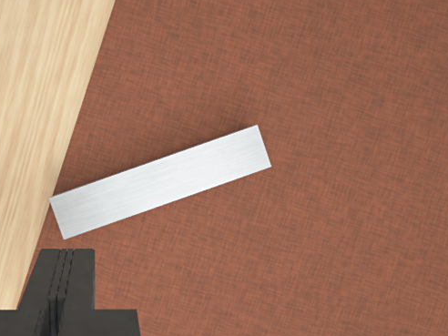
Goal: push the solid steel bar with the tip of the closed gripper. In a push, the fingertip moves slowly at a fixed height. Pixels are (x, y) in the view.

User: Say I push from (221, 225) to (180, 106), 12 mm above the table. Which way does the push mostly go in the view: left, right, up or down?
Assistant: up

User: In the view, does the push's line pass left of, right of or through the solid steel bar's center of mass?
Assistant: Right of it

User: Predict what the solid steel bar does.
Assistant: It slides, and turns counterclockwise by about 45° (seen from above).
